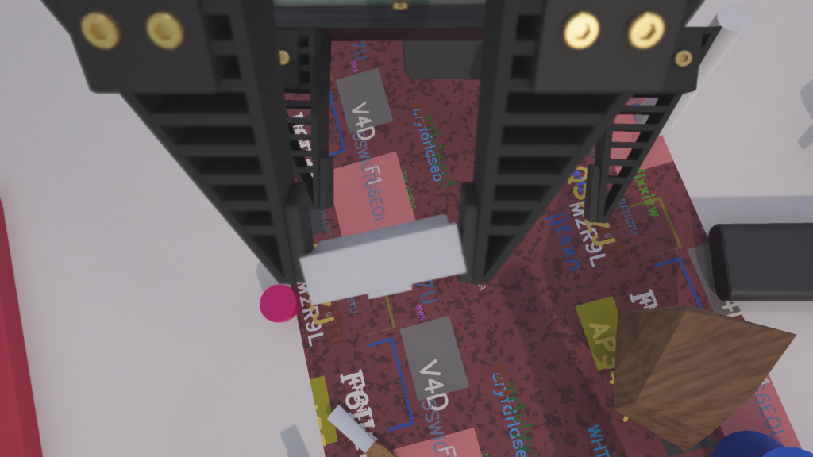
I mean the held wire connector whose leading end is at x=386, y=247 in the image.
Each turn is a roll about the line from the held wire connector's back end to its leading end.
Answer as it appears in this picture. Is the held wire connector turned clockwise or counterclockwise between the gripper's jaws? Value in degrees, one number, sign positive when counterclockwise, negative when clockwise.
13
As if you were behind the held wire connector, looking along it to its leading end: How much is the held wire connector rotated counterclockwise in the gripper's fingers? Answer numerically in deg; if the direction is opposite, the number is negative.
13
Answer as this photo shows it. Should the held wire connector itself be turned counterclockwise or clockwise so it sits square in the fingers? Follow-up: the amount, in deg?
13° clockwise
